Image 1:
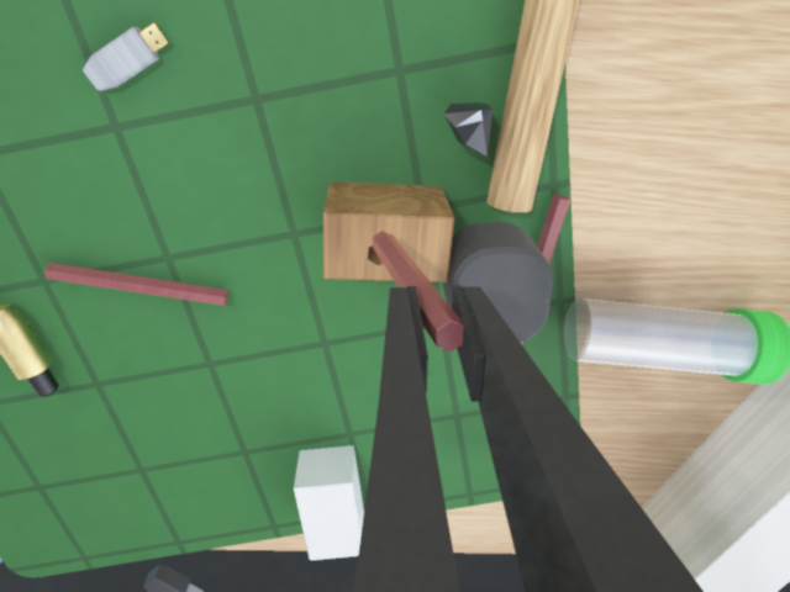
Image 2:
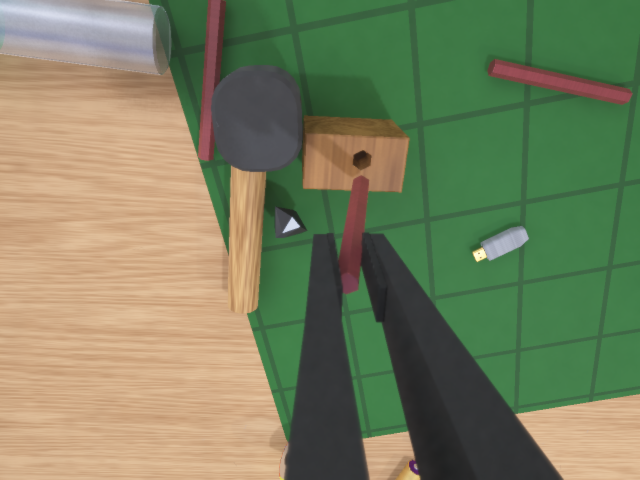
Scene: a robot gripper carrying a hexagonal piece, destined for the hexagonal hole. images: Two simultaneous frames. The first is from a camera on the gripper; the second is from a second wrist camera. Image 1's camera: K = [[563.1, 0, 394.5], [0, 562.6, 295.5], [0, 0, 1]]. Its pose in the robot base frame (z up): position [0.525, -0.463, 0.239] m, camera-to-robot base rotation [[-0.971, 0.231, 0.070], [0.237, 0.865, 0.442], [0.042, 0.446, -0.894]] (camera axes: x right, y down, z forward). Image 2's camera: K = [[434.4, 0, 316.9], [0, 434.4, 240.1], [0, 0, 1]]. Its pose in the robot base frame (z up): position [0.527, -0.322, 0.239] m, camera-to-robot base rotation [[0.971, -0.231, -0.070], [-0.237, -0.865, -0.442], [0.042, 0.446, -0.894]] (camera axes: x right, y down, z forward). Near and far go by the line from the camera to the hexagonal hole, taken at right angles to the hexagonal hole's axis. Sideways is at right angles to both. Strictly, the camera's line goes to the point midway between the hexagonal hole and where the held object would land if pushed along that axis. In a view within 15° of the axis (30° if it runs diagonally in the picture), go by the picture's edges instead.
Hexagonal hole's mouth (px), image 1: x=379, y=254
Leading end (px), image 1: x=382, y=241
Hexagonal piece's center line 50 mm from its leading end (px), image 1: x=419, y=292
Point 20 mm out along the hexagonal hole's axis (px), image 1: x=380, y=276
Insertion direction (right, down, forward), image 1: [-0.04, -0.45, 0.89]
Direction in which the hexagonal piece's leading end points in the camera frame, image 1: [-0.22, -0.37, 0.90]
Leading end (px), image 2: x=361, y=183
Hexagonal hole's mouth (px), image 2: x=362, y=160
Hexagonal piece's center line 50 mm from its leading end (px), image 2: x=353, y=238
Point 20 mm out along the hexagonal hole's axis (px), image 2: x=368, y=173
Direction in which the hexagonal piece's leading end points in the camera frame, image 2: [0.14, -0.50, 0.85]
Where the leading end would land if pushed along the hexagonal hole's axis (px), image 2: x=358, y=177
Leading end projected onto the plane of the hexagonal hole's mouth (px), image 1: x=382, y=233
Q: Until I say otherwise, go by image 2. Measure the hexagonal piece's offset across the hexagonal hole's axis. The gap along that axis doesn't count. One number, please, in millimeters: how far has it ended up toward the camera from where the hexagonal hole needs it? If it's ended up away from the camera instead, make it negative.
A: -7.0 mm
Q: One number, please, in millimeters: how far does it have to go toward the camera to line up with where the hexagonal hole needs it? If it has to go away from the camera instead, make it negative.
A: +7.0 mm
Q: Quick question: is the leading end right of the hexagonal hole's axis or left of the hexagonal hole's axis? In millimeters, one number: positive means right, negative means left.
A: -4.6
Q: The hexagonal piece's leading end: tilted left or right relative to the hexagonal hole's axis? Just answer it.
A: Right
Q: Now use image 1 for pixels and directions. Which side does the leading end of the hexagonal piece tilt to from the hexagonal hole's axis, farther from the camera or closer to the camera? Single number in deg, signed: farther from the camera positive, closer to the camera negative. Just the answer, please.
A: 4
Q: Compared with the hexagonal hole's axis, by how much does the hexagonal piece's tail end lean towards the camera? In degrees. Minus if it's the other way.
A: 4
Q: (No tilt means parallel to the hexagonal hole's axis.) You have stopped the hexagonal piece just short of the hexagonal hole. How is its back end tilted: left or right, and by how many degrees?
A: Right, 11°
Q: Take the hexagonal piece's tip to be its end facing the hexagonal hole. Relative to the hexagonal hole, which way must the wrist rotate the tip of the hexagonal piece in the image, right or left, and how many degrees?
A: Right, 11 degrees
